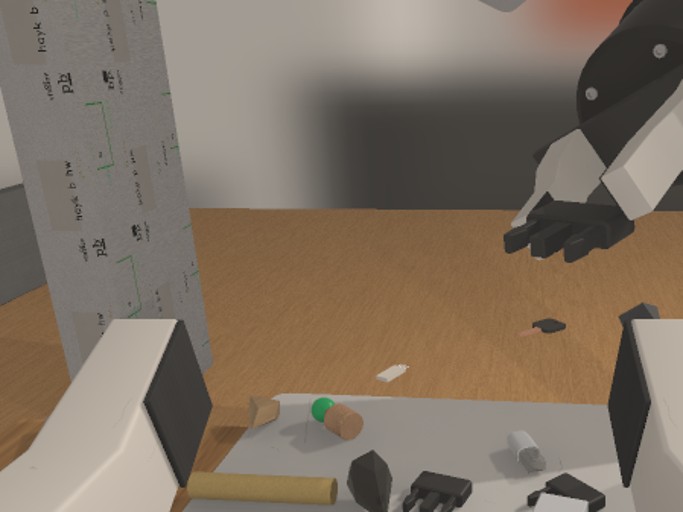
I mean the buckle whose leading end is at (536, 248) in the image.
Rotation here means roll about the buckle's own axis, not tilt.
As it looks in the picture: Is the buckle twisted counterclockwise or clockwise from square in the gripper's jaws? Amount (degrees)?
Clockwise, 26°
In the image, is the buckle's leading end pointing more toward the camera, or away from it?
Toward
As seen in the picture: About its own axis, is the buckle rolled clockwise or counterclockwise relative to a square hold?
Clockwise
